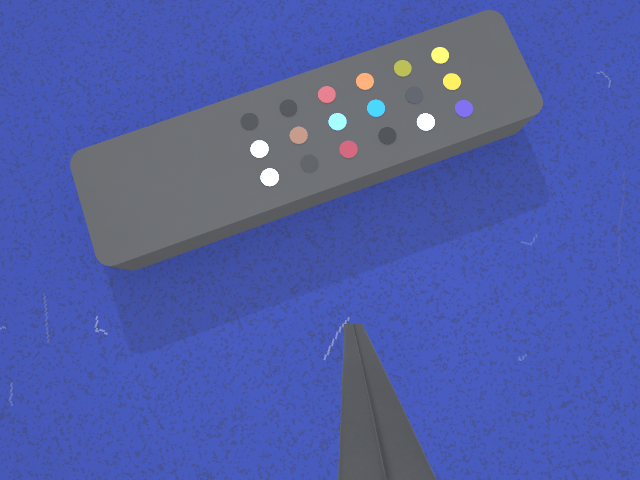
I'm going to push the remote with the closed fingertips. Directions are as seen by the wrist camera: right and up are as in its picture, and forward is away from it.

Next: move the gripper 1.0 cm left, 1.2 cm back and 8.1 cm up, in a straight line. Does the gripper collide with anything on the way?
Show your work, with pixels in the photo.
Path of the gripper's tip: (353, 329) to (328, 108)
Height above the table: 0.9 cm to 3.3 cm
Nothing is in the way.
Answer: No.
